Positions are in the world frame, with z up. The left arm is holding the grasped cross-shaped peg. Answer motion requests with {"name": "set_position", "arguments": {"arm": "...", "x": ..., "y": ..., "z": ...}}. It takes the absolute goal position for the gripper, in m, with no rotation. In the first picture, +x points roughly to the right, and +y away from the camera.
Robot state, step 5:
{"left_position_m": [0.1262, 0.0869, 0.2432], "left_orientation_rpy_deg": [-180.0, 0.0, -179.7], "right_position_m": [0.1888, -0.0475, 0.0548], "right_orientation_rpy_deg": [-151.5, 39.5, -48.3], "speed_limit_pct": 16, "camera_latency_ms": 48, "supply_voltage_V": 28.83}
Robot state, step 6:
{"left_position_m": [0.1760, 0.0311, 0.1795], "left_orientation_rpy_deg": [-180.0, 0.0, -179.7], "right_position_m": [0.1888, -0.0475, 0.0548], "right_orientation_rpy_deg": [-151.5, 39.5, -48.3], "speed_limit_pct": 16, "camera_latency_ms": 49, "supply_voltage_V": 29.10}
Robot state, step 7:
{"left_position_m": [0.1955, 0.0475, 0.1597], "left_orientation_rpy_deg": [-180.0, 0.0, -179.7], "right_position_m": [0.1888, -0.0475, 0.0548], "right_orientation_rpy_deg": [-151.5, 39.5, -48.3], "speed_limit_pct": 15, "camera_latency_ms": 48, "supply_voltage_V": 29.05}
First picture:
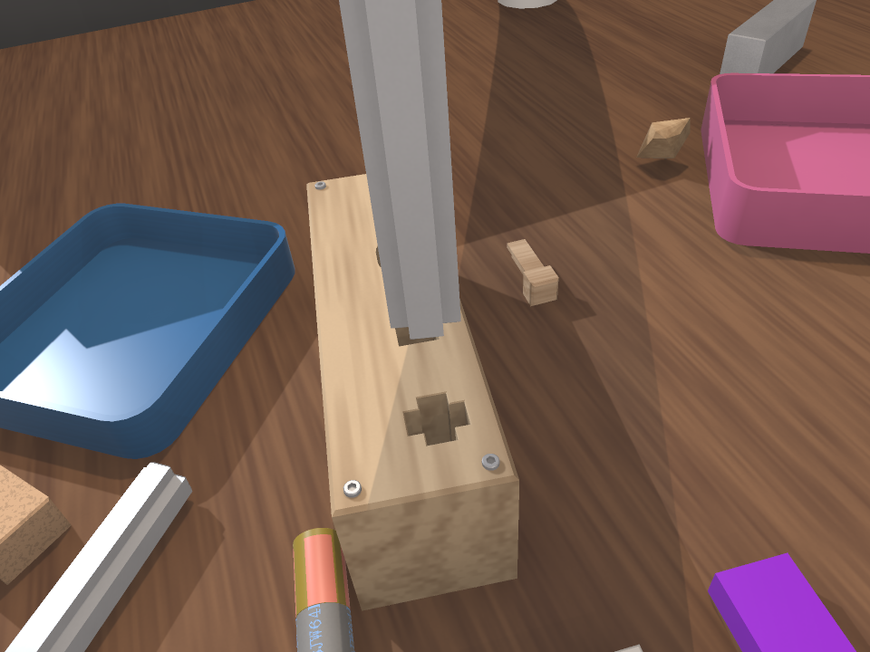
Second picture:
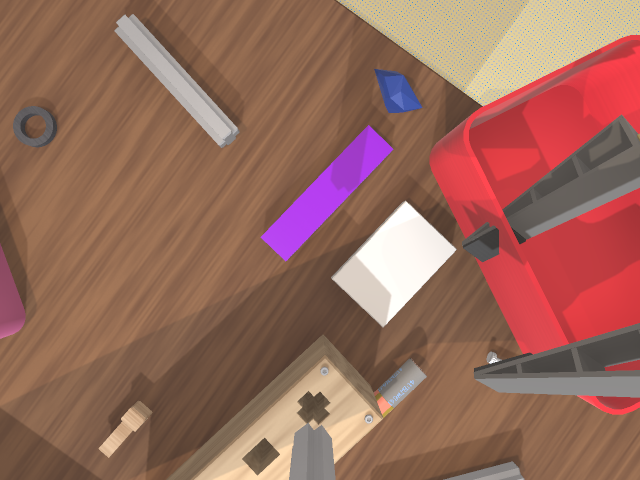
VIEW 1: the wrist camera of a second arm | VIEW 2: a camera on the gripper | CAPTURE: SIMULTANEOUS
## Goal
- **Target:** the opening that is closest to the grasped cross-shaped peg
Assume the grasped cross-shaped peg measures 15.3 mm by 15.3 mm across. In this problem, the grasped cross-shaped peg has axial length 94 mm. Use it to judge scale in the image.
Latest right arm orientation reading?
[-151.5, 39.5, -48.3]
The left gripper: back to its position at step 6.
{"name": "set_position", "arguments": {"arm": "left", "x": 0.1760, "y": 0.0311, "z": 0.1795}}
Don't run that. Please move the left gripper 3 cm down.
{"name": "set_position", "arguments": {"arm": "left", "x": 0.1955, "y": 0.0475, "z": 0.1297}}
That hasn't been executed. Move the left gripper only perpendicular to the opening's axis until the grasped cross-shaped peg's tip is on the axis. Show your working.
Now at [0.1955, 0.0475, 0.1597]
Move by [0.0002, -0.0008, 0.0000]
x: 0.1955 + 0.0002 = 0.1957
y: 0.0475 - 0.0008 = 0.0467
z: 0.1597 + 0.0000 = 0.1597
Answer: {"name": "set_position", "arguments": {"arm": "left", "x": 0.1957, "y": 0.0467, "z": 0.1597}}
